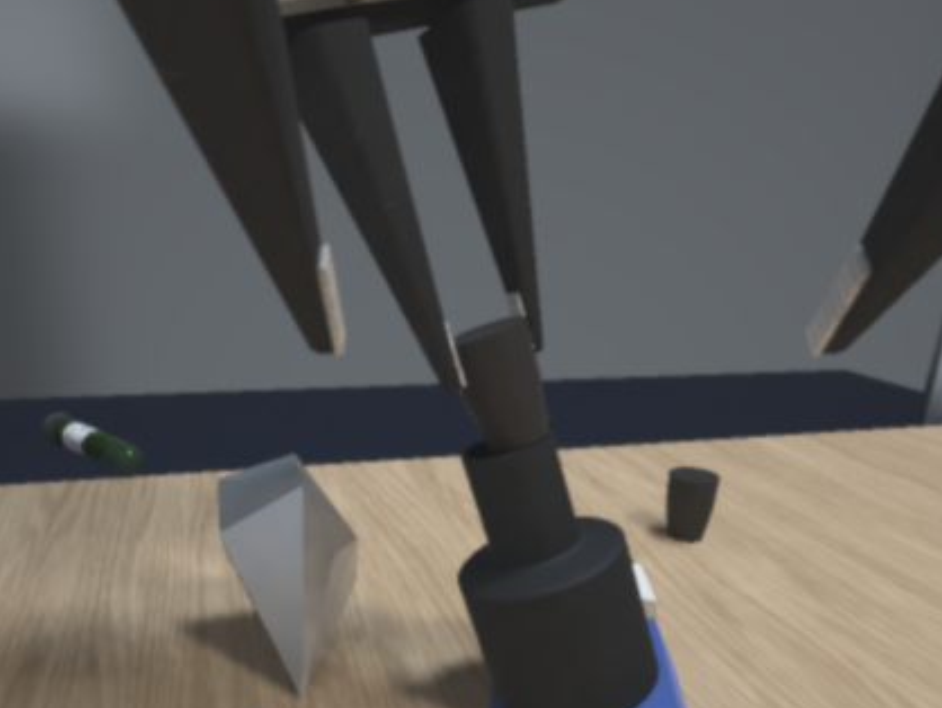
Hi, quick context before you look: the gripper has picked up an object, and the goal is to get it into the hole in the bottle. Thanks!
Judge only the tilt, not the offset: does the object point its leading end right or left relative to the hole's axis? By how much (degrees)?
right, 2°
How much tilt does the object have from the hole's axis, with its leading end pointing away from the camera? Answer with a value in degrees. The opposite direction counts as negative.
0
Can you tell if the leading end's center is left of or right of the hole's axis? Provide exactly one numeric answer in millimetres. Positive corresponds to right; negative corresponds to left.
5
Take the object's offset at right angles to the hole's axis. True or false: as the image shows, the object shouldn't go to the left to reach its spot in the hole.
False
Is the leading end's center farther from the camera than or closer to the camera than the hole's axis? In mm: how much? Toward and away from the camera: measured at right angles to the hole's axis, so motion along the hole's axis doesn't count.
Unclear from this view: somewhere between 10 mm closer and 2 mm farther. I'd look again from closer, or from another side.
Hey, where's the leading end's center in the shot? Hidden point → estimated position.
[519, 439]
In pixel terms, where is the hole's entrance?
[505, 442]
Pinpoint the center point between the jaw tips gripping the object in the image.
[495, 370]
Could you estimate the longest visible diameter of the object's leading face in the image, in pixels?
61 px
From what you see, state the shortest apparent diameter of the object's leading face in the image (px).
16 px
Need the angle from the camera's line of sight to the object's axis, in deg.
74°
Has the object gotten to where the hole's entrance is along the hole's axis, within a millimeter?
yes
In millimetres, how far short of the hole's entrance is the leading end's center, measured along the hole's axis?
1 mm
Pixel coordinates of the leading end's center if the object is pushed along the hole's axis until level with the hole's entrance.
[519, 440]
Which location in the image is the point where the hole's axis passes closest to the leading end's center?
[505, 441]
